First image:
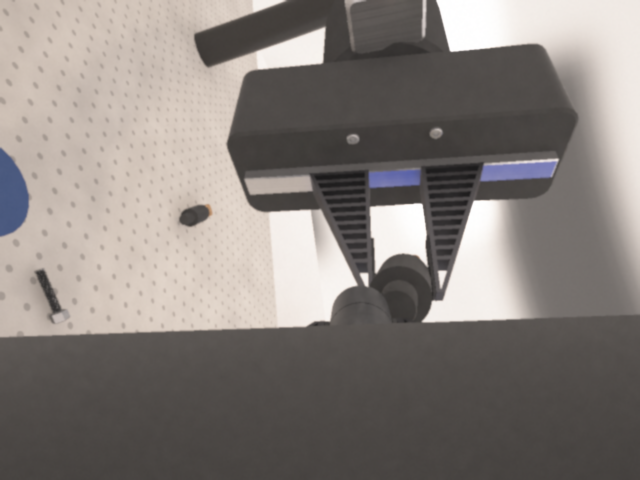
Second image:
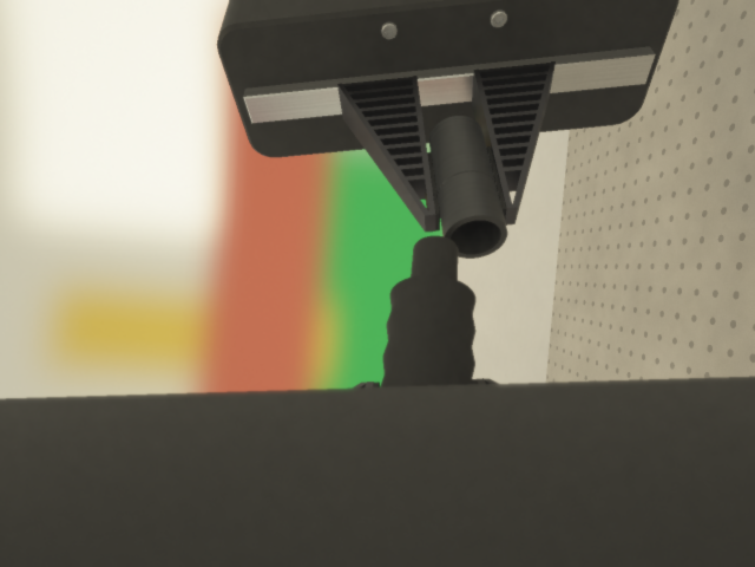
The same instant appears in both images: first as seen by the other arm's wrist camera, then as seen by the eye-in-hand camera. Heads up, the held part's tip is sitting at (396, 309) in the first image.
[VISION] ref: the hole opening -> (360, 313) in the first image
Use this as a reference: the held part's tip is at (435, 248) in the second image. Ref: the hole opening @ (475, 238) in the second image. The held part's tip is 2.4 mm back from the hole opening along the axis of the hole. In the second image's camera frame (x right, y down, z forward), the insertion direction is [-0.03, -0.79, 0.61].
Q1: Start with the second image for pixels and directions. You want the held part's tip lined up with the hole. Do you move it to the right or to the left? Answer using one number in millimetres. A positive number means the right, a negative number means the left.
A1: +10.2

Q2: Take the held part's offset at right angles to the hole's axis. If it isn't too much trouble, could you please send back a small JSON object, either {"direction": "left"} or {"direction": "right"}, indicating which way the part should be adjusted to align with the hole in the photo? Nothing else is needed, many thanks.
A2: {"direction": "right"}

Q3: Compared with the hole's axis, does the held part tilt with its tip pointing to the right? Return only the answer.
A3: Yes

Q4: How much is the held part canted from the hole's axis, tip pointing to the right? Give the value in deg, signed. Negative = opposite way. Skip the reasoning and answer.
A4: +9
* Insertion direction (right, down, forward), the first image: [-0.07, 0.16, -0.98]
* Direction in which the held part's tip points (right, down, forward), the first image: [-0.23, 0.09, -0.97]

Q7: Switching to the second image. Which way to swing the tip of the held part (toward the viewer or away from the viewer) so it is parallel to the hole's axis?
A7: Away
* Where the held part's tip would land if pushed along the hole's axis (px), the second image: (434, 241)
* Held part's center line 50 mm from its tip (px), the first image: (404, 277)
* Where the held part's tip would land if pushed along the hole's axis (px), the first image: (397, 312)
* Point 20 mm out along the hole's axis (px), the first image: (359, 293)

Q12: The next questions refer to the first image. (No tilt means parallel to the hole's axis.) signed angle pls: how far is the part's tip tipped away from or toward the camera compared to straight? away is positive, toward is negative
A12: -5°

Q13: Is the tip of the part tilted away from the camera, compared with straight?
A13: No
